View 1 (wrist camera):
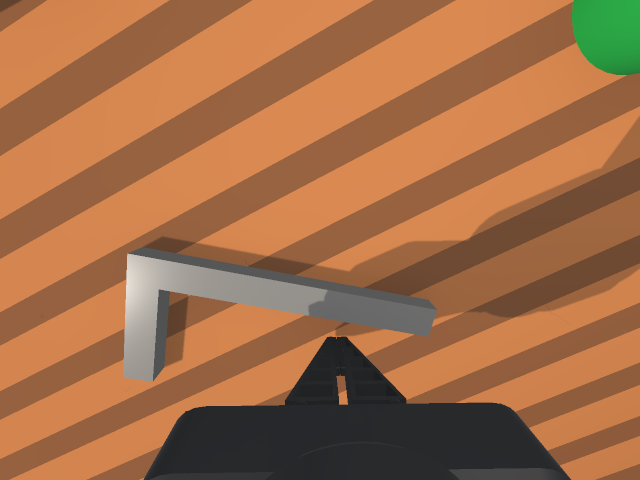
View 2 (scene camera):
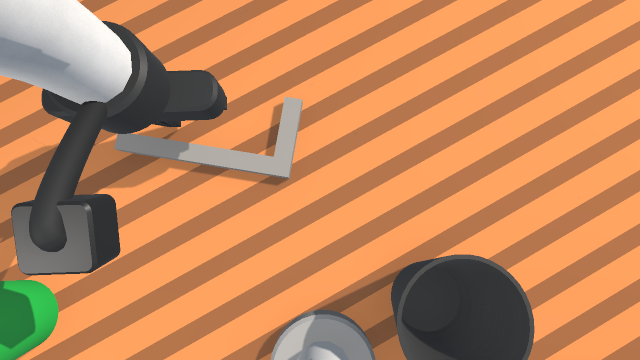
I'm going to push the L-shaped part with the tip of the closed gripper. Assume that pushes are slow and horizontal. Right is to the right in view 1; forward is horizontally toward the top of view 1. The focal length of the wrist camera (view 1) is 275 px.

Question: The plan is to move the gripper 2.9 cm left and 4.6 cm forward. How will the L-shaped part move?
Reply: It slides, and turns counterclockwise by about 20° (seen from above).

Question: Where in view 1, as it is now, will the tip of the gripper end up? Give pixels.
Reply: (284, 264)

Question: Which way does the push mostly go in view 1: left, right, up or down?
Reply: up

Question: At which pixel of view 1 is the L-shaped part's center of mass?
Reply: (248, 302)

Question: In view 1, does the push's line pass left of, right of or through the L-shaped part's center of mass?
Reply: Right of it
